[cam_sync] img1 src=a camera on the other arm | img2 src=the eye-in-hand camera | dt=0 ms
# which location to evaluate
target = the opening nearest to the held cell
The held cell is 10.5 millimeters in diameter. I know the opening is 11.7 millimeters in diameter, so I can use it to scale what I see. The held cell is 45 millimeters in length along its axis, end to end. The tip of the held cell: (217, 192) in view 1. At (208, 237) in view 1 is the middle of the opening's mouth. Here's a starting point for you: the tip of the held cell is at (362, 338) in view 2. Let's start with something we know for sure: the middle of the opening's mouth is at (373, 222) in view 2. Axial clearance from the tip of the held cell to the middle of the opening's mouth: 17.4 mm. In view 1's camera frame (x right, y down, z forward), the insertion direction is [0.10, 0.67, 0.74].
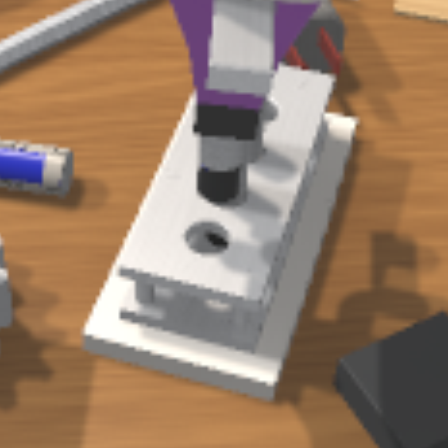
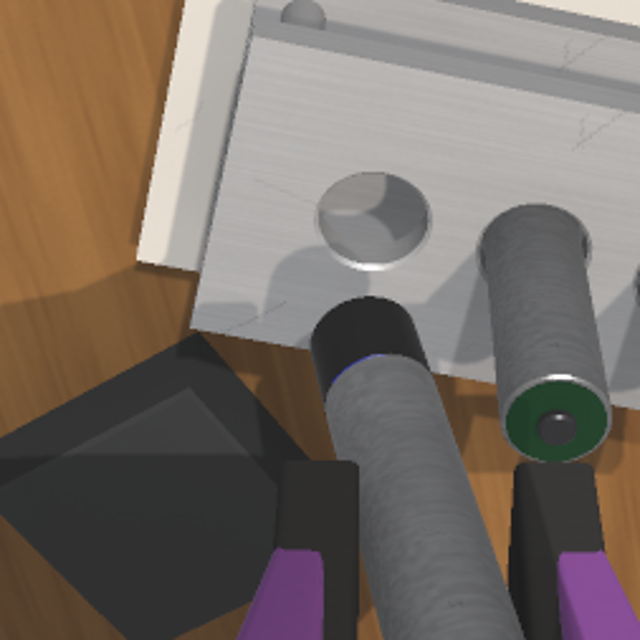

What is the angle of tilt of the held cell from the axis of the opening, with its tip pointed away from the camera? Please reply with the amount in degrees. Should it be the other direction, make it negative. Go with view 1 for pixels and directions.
-12

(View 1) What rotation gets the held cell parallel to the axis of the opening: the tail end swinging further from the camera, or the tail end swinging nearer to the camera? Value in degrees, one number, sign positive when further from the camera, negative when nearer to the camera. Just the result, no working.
-12

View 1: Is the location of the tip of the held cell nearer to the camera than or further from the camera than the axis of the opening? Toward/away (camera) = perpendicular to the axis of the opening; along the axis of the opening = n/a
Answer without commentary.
Nearer

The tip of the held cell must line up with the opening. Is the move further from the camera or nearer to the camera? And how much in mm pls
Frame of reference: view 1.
Further, 0.9 mm

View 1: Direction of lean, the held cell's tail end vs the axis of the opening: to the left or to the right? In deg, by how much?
0°

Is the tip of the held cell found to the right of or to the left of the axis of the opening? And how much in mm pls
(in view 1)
Right, 1.8 mm

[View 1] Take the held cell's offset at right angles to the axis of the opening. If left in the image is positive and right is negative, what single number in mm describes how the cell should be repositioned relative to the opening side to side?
+1.8 mm
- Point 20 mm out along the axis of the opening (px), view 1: (211, 181)
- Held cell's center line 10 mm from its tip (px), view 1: (219, 157)
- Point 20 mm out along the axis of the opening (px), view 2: (371, 339)
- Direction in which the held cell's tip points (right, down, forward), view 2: [-0.20, -0.46, 0.87]
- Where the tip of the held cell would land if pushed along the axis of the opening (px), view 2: (364, 236)
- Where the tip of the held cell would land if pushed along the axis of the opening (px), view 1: (215, 240)
